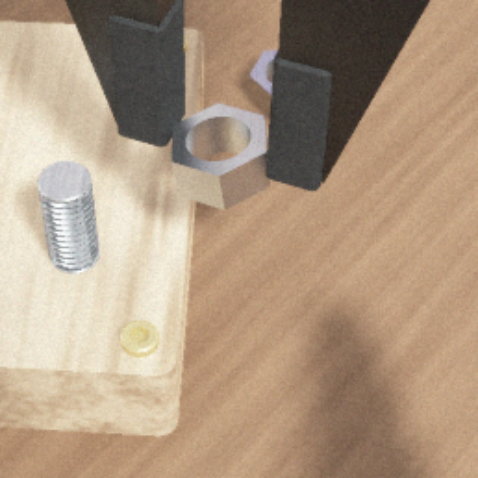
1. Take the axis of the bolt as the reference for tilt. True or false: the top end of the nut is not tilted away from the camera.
False
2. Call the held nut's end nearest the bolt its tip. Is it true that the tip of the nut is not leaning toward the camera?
No
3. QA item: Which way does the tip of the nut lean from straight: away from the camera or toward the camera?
The tip leans 5° toward the camera.
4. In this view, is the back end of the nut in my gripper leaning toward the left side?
Yes
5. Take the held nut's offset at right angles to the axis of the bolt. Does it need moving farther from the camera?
Yes.
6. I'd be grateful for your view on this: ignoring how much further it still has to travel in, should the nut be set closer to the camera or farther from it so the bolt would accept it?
farther
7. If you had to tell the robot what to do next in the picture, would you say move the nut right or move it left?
I'd say move it left.
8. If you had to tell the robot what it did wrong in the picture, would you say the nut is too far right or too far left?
I'd say it's too far right.
